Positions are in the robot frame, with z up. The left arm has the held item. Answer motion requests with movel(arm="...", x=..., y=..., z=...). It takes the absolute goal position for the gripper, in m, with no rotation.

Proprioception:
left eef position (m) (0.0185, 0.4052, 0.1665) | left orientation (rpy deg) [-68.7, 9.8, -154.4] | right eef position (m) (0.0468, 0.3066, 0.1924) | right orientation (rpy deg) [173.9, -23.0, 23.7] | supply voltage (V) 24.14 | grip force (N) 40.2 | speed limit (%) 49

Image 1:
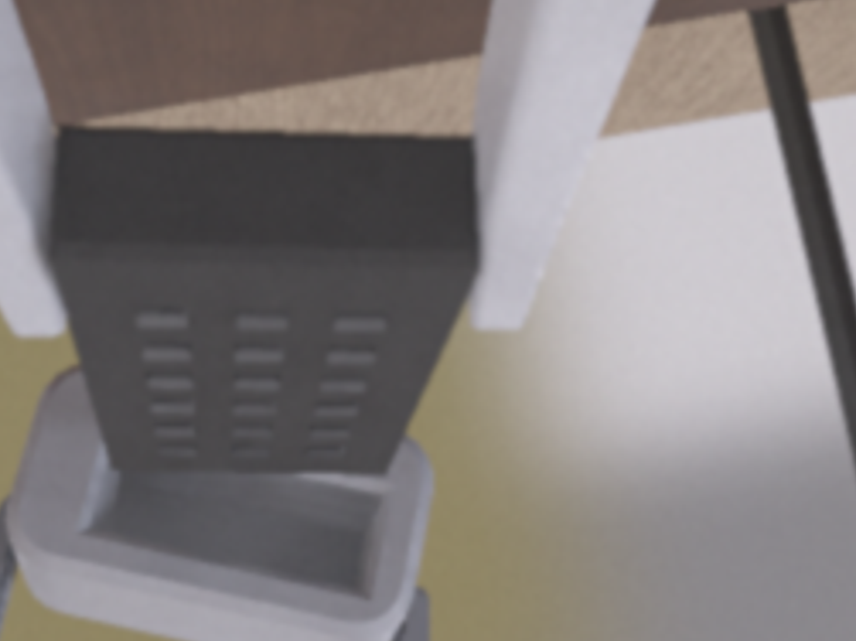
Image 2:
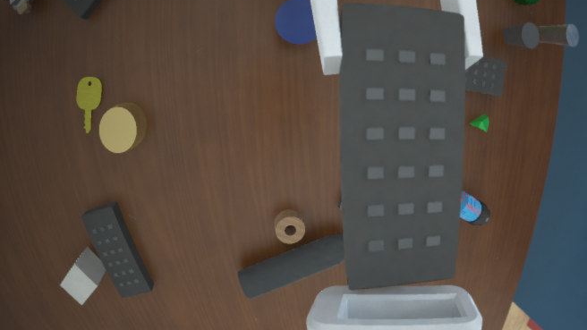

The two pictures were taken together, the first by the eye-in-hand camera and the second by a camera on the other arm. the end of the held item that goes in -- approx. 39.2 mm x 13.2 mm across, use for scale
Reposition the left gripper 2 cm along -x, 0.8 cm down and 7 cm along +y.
movel(arm="left", x=-0.0015, y=0.4752, z=0.1585)
